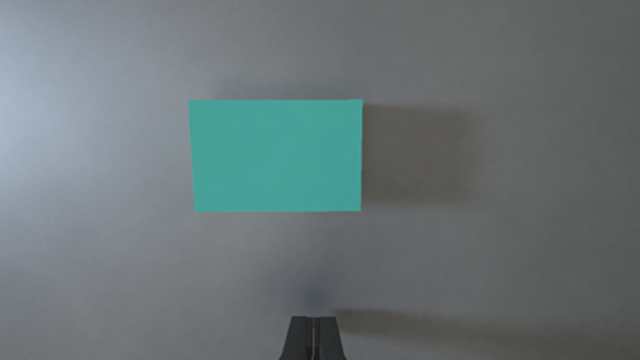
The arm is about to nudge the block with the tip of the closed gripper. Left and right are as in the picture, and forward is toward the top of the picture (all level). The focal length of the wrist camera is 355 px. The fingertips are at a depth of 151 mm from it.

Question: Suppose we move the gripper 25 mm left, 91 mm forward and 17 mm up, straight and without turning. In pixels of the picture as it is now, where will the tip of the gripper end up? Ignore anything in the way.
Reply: (238, 108)

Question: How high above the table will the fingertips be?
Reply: 26 mm

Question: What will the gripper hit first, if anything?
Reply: The block
